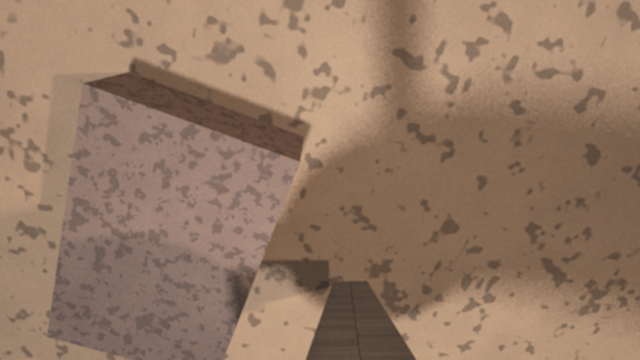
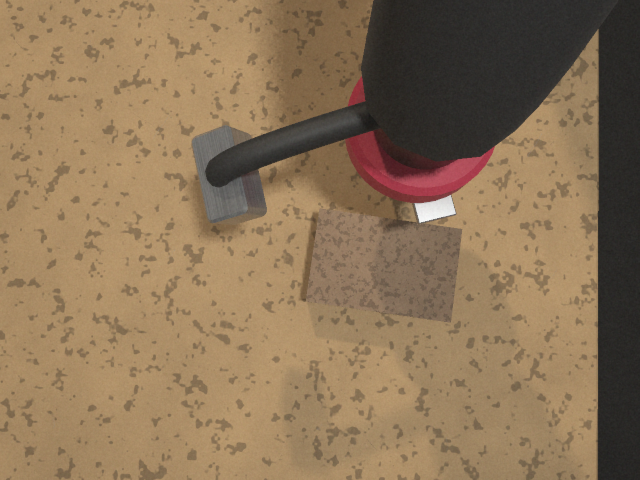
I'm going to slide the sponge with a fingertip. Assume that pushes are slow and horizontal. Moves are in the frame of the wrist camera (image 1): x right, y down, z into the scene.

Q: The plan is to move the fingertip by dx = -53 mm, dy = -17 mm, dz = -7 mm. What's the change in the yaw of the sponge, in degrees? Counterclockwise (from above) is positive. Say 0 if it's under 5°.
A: 0

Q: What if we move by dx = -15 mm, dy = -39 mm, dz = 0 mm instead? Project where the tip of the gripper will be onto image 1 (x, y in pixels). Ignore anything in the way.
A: [311, 196]

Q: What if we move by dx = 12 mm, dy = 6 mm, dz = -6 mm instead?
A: [380, 313]

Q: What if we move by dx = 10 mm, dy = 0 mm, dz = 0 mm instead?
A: [374, 293]
